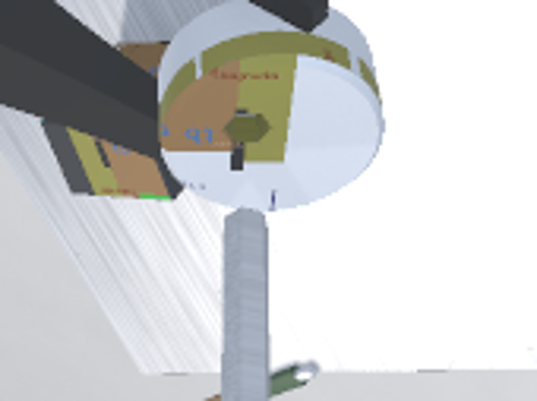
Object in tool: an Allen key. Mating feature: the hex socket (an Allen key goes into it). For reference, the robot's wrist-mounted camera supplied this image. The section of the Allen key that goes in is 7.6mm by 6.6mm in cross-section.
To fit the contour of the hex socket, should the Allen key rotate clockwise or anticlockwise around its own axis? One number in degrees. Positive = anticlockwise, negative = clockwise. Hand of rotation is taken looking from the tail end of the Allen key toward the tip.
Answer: 16
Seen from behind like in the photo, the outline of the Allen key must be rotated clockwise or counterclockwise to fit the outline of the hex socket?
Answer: counterclockwise
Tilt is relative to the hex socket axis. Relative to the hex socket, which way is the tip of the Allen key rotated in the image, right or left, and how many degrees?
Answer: Right, 4 degrees
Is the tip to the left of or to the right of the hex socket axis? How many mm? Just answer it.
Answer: 2 mm left
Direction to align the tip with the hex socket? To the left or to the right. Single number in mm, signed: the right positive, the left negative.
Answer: 2
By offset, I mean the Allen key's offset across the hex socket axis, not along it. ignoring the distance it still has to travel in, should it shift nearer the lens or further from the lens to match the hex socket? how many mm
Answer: nearer the lens, 2 mm
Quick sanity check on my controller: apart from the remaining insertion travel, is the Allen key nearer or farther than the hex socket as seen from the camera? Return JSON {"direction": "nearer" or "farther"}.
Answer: {"direction": "farther"}
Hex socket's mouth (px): (247, 129)
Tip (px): (245, 219)
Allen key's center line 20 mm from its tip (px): (245, 320)
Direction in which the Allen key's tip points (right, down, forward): [0.03, -0.76, 0.64]
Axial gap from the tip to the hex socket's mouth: 18 mm
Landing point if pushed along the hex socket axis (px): (238, 137)
